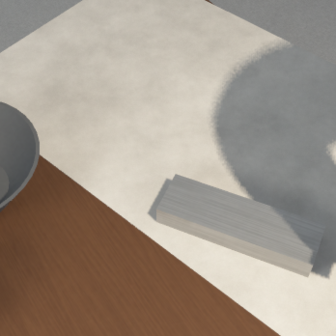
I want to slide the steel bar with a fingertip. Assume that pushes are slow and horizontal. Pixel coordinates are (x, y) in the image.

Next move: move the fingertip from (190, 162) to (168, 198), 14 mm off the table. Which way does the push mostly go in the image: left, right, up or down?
down

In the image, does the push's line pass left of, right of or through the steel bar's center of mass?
Left of it

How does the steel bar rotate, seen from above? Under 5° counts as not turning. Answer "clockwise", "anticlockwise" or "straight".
anticlockwise
